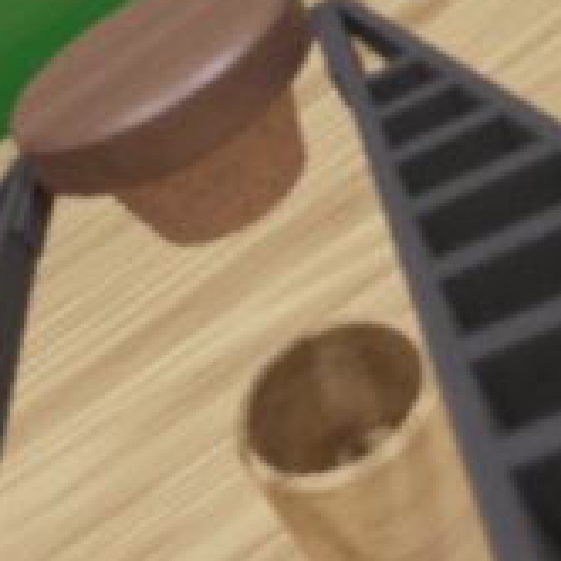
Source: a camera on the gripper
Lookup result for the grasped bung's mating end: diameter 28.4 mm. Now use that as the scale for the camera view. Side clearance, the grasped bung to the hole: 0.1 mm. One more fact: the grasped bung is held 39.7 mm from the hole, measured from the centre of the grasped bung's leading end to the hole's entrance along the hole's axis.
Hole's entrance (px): (331, 393)
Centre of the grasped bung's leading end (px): (230, 188)
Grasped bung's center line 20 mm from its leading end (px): (155, 64)
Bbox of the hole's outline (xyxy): [246, 322, 423, 475]
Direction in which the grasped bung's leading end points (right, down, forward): [0.49, 0.82, 0.31]
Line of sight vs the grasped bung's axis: 63 degrees
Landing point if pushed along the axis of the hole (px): (362, 402)
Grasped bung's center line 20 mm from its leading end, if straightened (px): (154, 65)

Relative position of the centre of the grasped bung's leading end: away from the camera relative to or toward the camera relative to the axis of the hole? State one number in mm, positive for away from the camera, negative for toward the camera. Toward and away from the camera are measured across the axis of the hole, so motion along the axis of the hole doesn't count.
-5.1

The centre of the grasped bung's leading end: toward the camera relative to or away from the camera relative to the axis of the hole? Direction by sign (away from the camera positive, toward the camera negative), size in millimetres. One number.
-5.1
